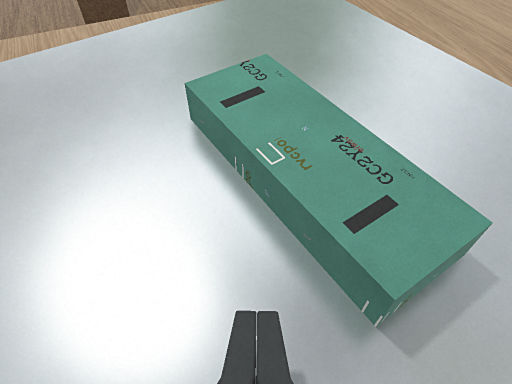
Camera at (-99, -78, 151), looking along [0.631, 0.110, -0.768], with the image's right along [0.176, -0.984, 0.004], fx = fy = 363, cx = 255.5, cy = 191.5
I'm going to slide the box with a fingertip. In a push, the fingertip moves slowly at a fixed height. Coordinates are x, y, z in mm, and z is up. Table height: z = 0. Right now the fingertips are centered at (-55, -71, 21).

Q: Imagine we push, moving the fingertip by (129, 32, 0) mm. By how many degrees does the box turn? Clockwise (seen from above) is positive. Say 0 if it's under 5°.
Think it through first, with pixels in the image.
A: The push goes from (256, 330) to (241, 101).
In the image, it goes mostly up.
The center of mass is at (308, 159). Projected to the push's height, it's at (310, 149).
The push's line passes left of the center of mass.
Pushing up, left of the center of mass, turns it clockwise.
Answer: 17

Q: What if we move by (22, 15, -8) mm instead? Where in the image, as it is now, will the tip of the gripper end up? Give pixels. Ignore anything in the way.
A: (229, 277)
